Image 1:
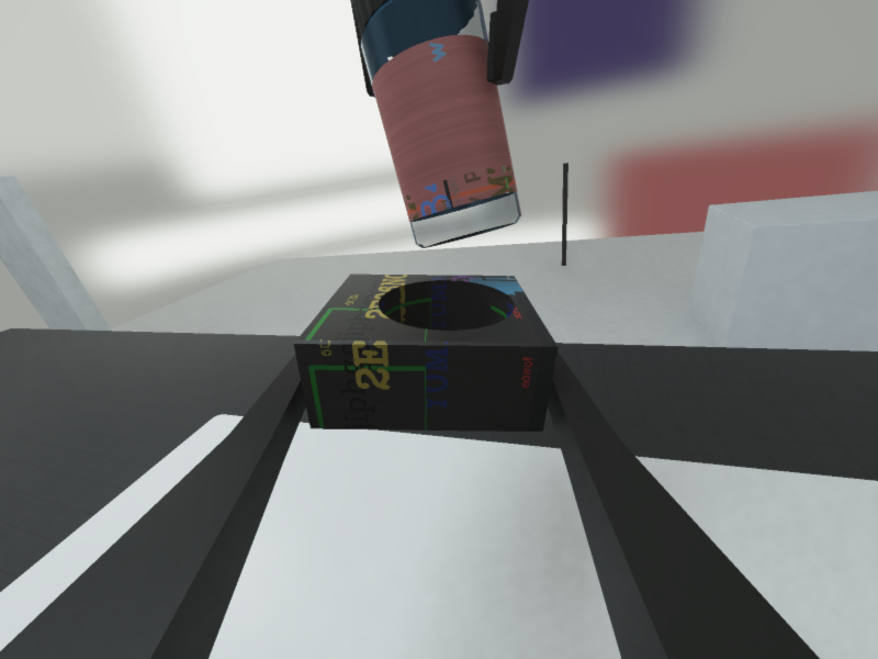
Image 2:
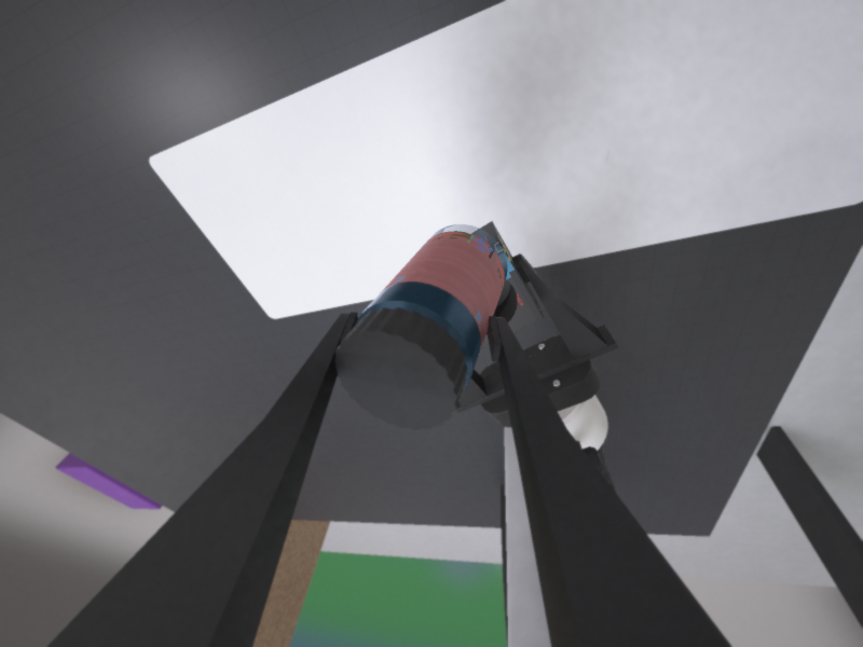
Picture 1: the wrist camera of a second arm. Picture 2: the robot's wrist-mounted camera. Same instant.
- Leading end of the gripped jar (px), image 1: (468, 235)
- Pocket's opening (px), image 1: (446, 301)
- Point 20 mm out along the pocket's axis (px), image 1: (447, 237)
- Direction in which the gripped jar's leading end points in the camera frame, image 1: [0.26, 0.93, 0.26]
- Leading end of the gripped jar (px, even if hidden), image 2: (464, 265)
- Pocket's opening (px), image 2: (478, 305)
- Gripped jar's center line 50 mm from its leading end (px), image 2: (429, 323)
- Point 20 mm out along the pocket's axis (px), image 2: (482, 326)
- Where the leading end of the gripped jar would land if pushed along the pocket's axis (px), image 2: (462, 252)
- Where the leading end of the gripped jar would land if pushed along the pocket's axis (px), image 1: (467, 271)
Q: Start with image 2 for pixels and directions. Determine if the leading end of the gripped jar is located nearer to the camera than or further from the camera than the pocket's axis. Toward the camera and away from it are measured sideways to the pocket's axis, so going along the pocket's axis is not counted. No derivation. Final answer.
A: Nearer
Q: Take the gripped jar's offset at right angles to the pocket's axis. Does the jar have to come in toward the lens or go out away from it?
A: out
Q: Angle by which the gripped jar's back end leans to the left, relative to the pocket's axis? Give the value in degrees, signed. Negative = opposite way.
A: +18
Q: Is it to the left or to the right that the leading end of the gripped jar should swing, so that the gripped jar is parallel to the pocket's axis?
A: Left
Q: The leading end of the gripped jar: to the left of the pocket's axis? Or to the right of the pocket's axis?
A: Left
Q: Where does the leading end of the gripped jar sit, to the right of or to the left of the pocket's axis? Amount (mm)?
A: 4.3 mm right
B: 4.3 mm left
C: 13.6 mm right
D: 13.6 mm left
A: B
